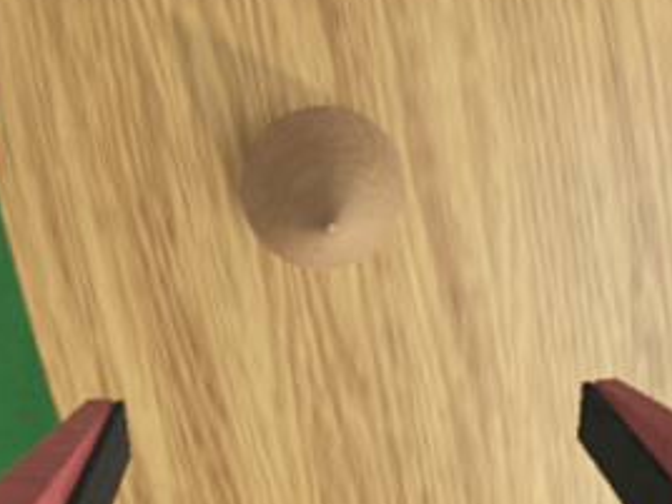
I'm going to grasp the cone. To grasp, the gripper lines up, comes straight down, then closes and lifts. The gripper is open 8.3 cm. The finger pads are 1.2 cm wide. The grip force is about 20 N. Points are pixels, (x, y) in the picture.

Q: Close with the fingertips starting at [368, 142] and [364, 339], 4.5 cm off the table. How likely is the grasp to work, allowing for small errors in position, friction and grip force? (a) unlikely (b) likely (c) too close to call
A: a
